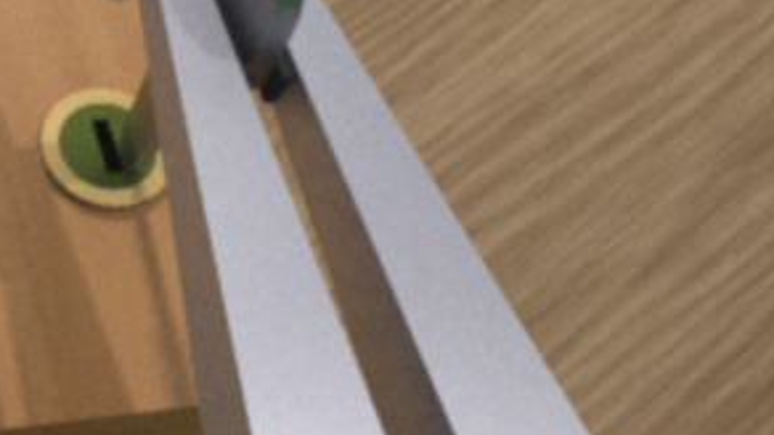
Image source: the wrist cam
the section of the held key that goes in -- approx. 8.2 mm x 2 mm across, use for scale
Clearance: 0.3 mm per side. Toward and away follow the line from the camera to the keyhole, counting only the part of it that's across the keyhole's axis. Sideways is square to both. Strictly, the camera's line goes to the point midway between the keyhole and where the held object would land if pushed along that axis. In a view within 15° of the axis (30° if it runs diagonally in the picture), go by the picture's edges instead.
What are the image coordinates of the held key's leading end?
[131, 161]

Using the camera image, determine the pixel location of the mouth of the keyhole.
[107, 145]

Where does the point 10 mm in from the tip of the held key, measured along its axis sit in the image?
[148, 126]

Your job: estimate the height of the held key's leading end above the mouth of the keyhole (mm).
0.3 mm

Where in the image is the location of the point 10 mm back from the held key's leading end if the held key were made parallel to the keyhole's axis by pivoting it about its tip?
[144, 132]

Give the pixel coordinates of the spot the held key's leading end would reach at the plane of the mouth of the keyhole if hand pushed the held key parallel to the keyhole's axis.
[131, 162]

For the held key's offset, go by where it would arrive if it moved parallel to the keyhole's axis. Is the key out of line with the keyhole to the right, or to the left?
right

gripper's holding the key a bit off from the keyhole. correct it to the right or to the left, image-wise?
to the left

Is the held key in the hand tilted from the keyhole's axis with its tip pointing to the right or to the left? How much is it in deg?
left, 1°

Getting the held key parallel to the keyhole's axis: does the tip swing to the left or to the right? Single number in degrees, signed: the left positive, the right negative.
-1

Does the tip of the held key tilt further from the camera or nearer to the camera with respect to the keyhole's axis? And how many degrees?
nearer, 6°

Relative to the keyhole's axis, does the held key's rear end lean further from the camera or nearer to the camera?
further

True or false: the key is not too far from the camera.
True

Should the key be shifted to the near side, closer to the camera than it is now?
No
